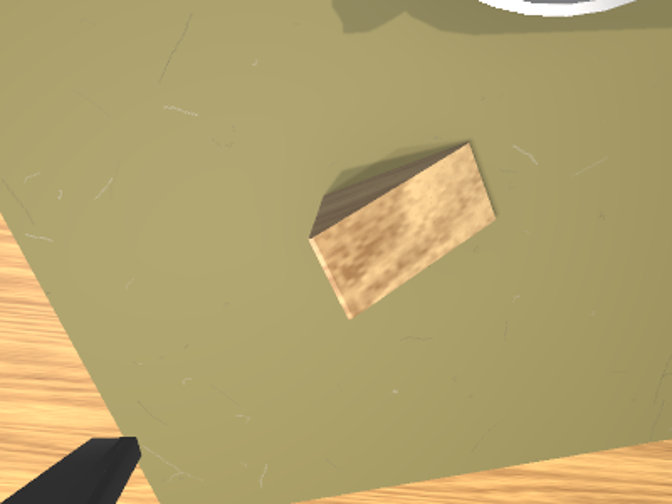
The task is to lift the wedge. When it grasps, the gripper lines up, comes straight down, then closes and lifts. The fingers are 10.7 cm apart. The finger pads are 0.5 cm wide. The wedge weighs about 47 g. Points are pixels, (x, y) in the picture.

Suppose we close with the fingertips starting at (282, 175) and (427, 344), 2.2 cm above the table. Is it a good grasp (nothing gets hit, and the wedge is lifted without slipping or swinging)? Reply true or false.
true
